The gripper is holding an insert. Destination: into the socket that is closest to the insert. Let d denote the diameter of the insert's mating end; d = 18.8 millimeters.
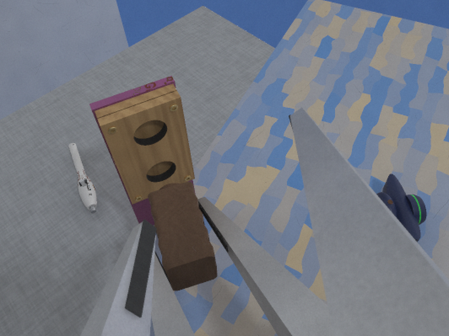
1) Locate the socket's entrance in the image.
(161, 171)
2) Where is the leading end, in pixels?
(171, 192)
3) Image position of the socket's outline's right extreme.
(175, 165)
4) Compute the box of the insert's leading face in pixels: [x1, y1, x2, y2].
[157, 182, 185, 201]
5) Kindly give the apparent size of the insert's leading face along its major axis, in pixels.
29 px
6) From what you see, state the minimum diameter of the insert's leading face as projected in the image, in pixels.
17 px
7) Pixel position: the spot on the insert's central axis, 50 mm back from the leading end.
(189, 263)
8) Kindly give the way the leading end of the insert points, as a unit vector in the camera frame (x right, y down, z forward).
[-0.28, -0.66, 0.70]
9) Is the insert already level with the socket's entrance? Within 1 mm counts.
no
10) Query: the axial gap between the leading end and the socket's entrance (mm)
24 mm
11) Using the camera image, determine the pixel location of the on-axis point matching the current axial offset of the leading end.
(174, 199)
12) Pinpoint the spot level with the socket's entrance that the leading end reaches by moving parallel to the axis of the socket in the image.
(158, 164)
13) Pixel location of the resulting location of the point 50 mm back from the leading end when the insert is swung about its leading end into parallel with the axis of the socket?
(202, 262)
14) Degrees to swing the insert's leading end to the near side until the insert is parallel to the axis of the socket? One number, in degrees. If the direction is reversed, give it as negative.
6
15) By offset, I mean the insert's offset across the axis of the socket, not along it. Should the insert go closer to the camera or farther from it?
Farther
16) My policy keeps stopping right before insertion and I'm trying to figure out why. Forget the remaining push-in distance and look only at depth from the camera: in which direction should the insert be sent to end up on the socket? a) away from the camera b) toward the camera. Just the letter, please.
a
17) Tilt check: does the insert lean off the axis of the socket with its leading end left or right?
right
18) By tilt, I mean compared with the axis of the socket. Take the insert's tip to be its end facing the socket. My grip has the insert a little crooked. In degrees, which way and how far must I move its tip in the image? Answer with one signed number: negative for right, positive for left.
7°
